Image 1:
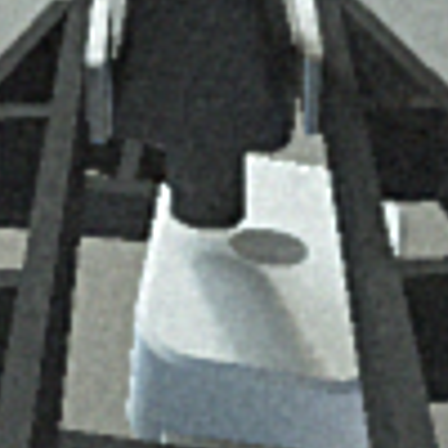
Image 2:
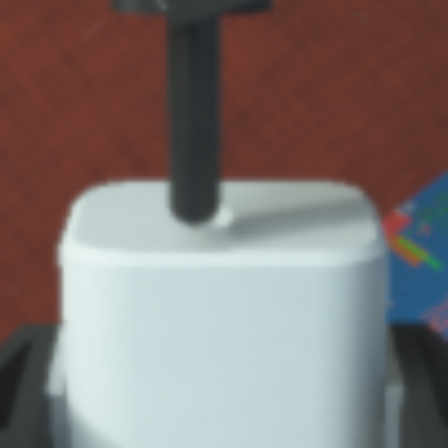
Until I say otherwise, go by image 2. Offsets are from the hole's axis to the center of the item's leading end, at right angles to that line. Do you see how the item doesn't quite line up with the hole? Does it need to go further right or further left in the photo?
It needs to go further right.
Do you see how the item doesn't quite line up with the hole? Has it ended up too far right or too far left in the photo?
It's ended up too far left.
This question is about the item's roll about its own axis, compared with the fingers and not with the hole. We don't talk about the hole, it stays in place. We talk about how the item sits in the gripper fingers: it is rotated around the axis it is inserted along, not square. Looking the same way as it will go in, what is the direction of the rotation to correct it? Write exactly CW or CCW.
CCW
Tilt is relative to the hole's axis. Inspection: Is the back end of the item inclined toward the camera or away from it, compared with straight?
The back end is inclined 5° toward the camera.
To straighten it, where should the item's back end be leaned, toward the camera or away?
It should be leaned away from the camera.
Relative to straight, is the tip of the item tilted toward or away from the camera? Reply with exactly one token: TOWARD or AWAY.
AWAY
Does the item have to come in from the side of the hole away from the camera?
No
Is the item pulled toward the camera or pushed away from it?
pulled
